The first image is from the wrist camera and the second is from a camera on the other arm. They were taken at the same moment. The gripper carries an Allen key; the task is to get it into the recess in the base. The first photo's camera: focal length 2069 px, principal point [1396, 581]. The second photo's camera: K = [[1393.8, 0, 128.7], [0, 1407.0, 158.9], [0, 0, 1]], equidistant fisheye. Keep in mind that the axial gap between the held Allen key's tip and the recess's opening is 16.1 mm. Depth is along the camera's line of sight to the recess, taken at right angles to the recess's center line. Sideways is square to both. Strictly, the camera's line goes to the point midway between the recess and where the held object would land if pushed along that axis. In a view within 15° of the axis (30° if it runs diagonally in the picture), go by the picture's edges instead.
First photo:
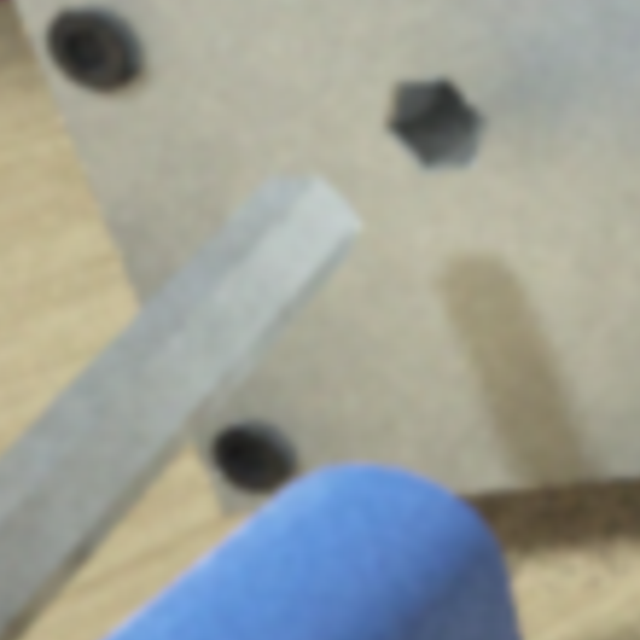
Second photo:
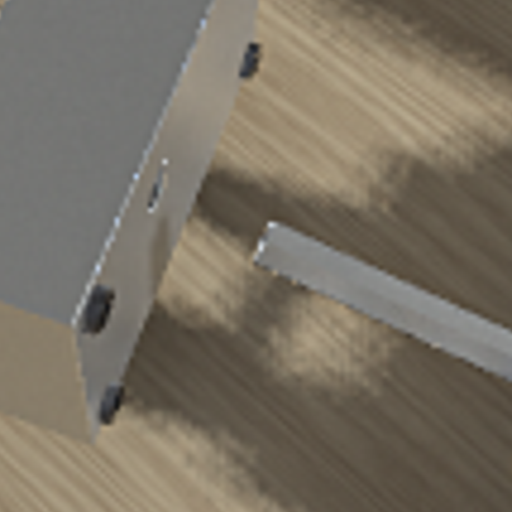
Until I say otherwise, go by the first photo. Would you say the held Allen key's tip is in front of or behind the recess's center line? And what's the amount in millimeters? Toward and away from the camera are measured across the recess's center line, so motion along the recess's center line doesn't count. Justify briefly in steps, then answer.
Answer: The first photo: tip at [312, 213], recess at [434, 125]
The second photo: tip at [261, 241], recess at [158, 187]
Let g be the gap along the axis, d the offset away from the first photo's camera, and s the offset downward in the first photo
s ≈ 1.2 mm
In the first photo it looks 10.4 mm out along the axis: 0.5 g + 0.87 d - 0.01 s = 10.4
In the second photo it looks 16.0 mm out along the axis: 0.98 g - 0.02 d + 0.18 s = 16.0
Solving: g = 16.2 mm, d = 2.7 mm
Answer: behind, 2.7 mm
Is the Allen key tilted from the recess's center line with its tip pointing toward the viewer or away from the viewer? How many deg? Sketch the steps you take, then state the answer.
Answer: If it were straight, the Allen key would be seen about 34° from end-on
It's seen about 41° from end-on
Its tail end leans 41 - 34 = 7° away from the viewer, so its tip points toward the viewer
Answer: toward, 7°
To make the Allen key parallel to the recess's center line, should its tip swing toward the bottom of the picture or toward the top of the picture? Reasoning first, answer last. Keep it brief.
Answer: Tip at [312, 213]
30 mm back along its center line: [88, 460]
If it were straight, that would be at [50, 362]
The difference has a component of 107.3 px toward the bottom of the picture
At about 18.5 px/mm, that's 107.3 / 18.5 = 5.8 mm
Its tail end leans asin(5.8 / 30) = 11° that way, so its tip points toward the top of the picture
Answer: down
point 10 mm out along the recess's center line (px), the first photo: [372, 159]
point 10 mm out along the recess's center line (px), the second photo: [225, 208]
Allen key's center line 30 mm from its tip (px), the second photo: [451, 329]
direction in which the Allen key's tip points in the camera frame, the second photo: [-0.91, -0.42, 0.03]
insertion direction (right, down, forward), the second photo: [-0.93, -0.29, 0.21]
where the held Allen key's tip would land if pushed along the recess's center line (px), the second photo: [153, 206]
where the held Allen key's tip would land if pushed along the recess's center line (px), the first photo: [417, 154]
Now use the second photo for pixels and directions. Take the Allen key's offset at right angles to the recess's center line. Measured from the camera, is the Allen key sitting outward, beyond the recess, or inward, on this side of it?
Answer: Outward
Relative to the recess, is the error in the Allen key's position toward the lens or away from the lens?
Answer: Away from the lens
